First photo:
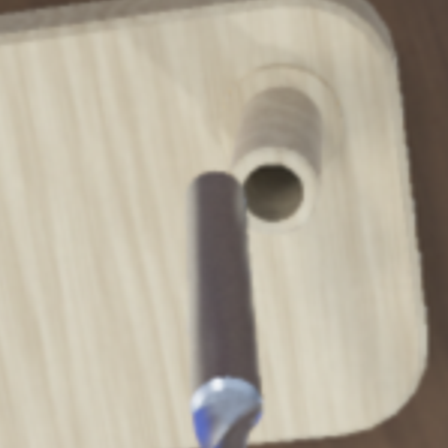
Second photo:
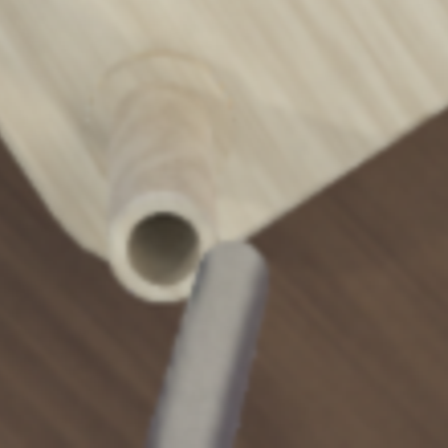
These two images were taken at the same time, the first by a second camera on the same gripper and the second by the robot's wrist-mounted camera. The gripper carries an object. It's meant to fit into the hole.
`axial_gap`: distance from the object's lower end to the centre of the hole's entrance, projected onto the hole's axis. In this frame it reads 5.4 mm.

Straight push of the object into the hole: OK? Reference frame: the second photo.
No. Tilt the object's tail end 8° right and 6° farther from the camera, pivoting on its leading end. Move the object 0.54 cm left. Then push it straight in.

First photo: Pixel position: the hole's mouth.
(272, 192)

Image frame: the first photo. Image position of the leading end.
(215, 194)

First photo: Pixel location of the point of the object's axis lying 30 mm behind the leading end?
(225, 373)

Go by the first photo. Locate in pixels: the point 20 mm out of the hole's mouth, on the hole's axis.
(263, 270)

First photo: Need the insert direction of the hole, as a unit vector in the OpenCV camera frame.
[0.10, -0.41, 0.90]

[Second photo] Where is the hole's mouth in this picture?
(163, 249)

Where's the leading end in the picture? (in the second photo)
(234, 275)

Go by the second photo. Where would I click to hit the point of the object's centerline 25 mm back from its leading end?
(194, 424)

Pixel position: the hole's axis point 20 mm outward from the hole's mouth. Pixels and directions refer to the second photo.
(168, 388)

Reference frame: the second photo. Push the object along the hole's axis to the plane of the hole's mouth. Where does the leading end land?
(231, 240)

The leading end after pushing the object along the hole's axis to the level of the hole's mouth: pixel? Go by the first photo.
(218, 175)

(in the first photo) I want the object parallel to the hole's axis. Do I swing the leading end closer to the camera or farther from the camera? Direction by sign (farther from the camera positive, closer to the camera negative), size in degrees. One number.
8
